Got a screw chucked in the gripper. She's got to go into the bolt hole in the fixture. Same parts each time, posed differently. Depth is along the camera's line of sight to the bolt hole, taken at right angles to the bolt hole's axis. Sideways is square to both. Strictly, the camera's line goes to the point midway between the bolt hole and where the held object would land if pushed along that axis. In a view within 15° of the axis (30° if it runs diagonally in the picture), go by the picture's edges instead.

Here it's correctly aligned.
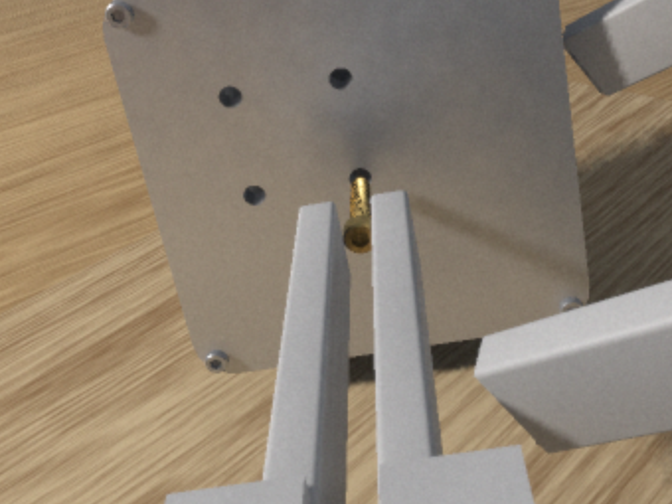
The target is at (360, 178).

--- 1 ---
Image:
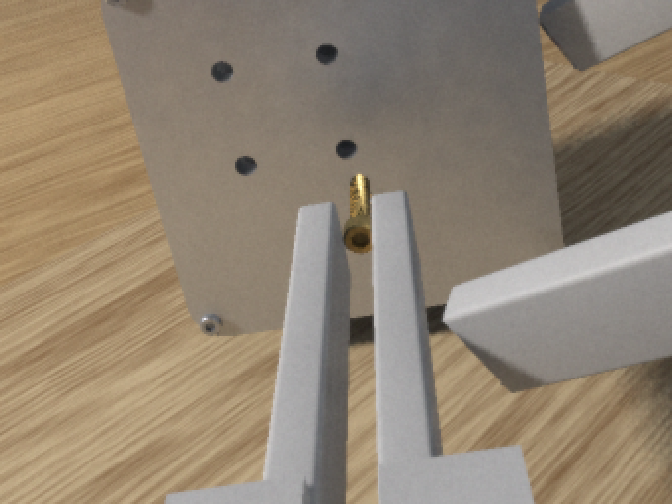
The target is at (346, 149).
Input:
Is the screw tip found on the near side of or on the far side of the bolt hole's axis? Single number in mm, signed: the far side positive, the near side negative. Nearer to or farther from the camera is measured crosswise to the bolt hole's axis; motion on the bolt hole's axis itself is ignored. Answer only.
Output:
+0.7

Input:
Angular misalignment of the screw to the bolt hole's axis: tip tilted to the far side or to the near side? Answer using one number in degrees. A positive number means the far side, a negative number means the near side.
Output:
-2

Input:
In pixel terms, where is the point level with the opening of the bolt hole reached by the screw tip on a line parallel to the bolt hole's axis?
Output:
(359, 152)

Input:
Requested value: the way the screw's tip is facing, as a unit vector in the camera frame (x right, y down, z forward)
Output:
[-0.01, -0.36, 0.93]

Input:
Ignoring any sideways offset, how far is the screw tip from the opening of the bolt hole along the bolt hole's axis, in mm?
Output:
16.4 mm

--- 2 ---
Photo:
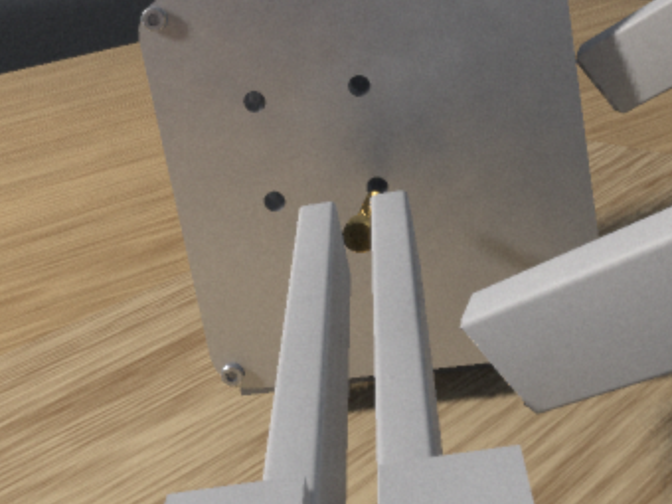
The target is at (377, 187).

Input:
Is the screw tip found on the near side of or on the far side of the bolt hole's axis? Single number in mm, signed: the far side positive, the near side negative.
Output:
0.0

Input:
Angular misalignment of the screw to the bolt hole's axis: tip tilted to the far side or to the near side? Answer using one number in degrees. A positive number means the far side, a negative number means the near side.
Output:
+2

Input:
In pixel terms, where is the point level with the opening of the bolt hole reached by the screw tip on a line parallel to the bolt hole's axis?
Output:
(377, 187)

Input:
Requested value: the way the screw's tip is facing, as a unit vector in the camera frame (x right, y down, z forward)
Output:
[0.16, -0.14, 0.98]

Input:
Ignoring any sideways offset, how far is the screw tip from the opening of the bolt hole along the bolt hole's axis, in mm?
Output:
8.9 mm

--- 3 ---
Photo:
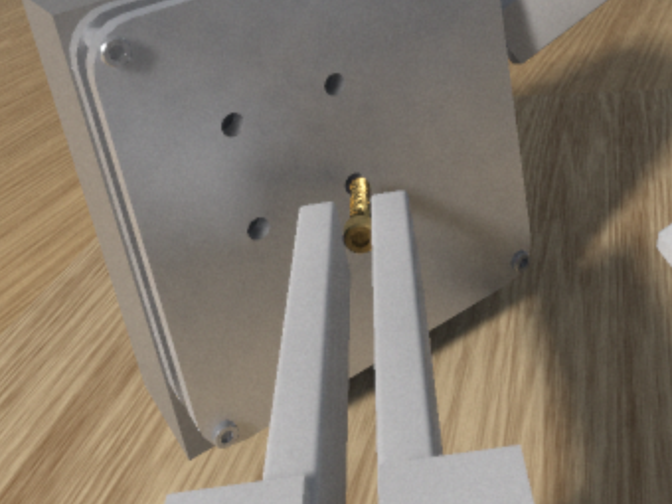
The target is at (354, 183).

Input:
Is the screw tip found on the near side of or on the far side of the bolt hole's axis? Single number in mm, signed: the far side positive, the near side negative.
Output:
-1.2

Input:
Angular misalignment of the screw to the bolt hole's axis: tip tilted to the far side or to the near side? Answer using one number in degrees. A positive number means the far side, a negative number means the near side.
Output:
+22

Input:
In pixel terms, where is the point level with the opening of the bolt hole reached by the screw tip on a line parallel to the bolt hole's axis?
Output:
(352, 181)

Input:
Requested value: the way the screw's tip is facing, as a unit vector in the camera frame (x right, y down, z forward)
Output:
[0.00, -0.31, 0.95]

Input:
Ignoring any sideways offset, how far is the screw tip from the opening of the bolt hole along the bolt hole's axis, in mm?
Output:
4.0 mm

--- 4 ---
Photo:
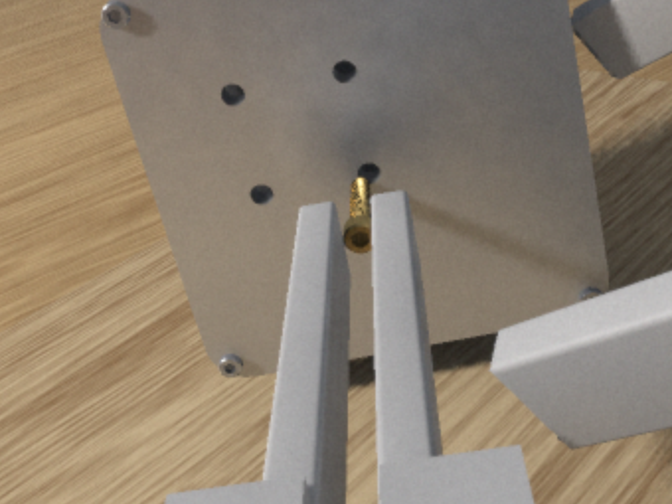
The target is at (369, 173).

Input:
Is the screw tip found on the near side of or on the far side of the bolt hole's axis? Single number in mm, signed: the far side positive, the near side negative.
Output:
+3.5

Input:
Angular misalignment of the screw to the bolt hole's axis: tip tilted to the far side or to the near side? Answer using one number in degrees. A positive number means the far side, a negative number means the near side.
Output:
0

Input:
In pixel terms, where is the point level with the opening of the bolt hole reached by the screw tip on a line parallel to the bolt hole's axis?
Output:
(360, 186)

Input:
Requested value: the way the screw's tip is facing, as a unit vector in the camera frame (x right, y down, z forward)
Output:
[0.00, -0.31, 0.95]

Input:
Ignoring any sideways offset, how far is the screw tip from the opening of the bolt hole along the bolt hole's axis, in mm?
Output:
0.1 mm

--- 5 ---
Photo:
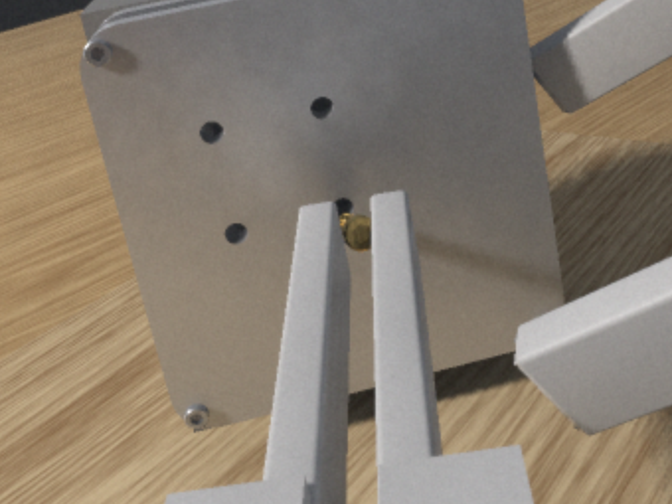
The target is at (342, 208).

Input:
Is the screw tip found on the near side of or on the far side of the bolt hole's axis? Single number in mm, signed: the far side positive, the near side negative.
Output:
+1.7

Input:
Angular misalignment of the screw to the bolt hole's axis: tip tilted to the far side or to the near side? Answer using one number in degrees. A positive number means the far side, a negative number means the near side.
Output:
+19

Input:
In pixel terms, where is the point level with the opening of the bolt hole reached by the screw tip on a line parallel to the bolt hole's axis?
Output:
(344, 214)

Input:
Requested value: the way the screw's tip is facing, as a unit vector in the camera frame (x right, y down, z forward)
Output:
[-0.15, 0.12, 0.98]

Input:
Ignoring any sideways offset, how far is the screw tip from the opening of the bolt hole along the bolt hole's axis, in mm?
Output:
4.9 mm

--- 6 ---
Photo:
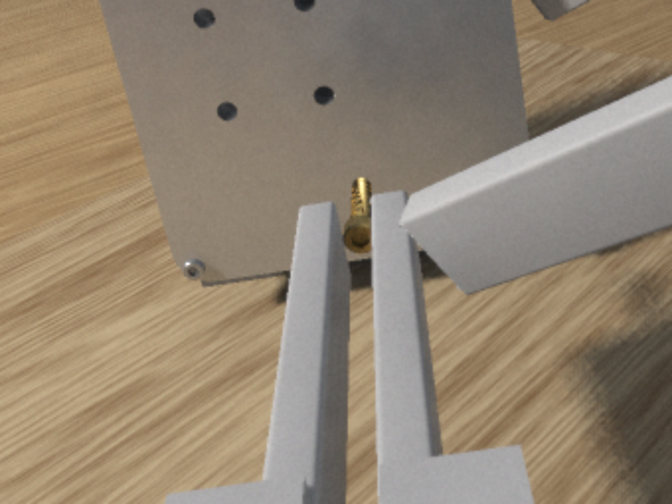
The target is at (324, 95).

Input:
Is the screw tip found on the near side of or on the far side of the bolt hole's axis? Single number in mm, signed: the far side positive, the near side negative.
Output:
+11.8

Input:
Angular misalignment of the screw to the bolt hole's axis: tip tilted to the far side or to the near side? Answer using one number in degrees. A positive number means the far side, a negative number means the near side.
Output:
0

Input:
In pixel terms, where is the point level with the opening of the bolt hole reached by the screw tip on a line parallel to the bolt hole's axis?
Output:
(362, 137)

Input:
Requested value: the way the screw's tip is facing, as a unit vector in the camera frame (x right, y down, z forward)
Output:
[0.01, -0.32, 0.95]

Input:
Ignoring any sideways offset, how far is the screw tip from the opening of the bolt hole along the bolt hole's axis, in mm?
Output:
28.2 mm

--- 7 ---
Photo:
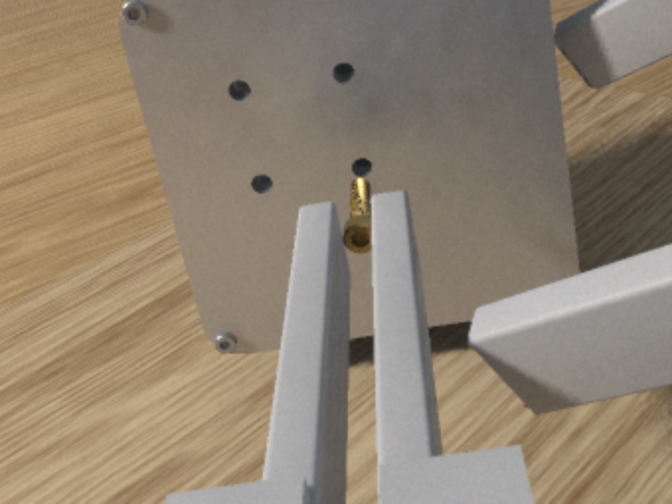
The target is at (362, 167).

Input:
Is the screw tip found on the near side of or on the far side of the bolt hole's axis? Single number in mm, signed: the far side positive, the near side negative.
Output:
-2.9

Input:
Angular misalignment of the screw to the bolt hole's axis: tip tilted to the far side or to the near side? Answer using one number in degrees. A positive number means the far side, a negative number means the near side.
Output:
0

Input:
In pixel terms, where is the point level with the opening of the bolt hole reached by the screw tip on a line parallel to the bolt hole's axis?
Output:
(360, 158)

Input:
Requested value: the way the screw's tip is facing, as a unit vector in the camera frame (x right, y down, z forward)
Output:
[0.00, -0.31, 0.95]

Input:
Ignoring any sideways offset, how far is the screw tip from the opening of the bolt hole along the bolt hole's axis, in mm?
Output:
15.5 mm
